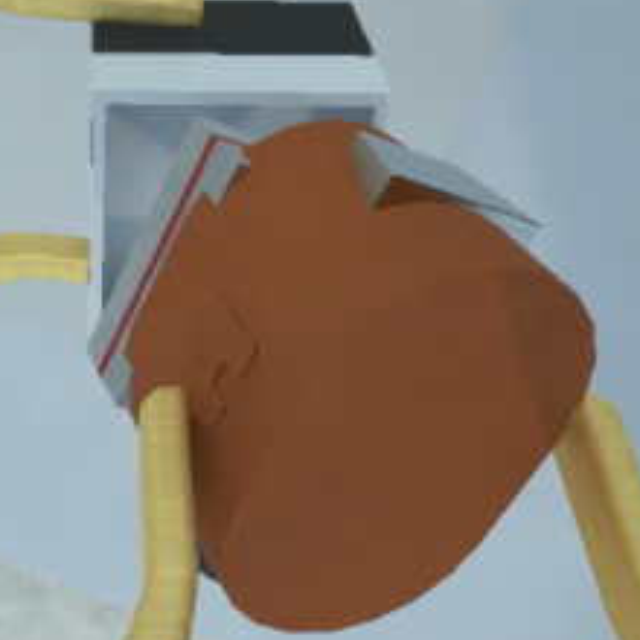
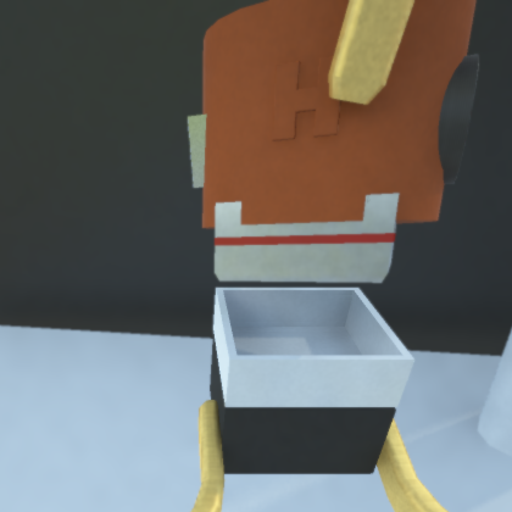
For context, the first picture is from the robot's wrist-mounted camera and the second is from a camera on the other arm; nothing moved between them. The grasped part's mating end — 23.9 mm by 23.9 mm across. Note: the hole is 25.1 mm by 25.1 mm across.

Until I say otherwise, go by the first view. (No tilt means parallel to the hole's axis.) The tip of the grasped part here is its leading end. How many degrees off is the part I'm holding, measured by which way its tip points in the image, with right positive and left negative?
-16.6°

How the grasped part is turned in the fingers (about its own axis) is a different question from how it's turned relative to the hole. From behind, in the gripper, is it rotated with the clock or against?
with

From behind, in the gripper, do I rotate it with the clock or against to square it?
against

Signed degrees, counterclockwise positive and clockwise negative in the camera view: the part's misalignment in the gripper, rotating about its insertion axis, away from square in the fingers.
-23.5°

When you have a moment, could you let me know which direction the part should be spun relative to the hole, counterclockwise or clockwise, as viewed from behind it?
Counterclockwise
